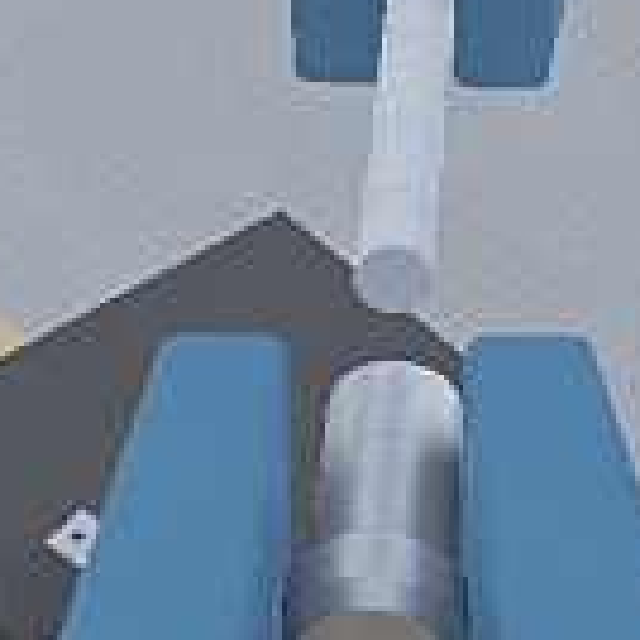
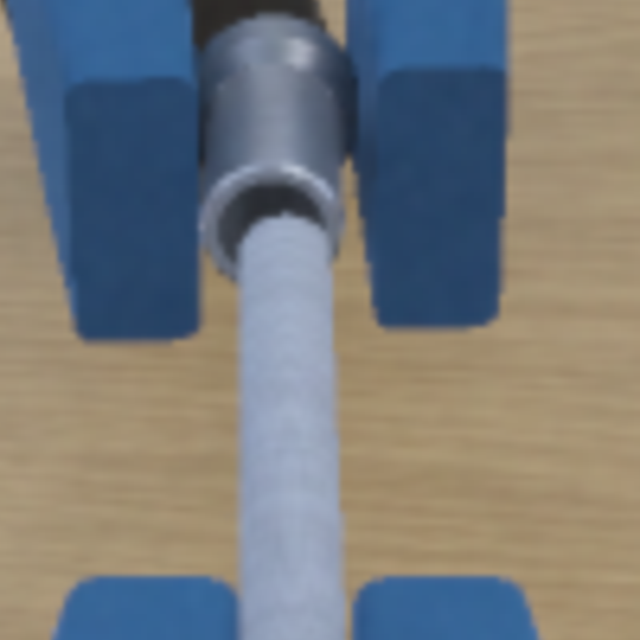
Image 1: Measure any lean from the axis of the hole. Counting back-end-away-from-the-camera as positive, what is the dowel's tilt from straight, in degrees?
6.4 degrees
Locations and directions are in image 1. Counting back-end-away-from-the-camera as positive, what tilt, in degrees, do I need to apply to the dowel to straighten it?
-6.4 degrees
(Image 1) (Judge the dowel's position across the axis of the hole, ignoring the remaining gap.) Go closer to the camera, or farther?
Farther.
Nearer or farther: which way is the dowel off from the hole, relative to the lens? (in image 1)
Nearer
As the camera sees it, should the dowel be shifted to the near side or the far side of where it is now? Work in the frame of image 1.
the far side
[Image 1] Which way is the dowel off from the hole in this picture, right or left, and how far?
Left, 1.2 mm
